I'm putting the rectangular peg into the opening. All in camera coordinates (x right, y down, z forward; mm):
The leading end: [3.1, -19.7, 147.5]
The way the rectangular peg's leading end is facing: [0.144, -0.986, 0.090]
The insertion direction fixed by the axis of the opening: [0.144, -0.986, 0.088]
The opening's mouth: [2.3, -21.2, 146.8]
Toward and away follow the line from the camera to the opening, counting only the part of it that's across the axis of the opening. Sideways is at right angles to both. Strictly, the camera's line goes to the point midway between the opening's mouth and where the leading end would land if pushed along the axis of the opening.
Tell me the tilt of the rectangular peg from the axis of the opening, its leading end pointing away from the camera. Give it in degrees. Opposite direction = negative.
0
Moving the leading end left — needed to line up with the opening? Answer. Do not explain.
yes
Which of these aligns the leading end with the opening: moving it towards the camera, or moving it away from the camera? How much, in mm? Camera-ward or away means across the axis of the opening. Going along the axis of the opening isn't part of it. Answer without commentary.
towards, 1 mm
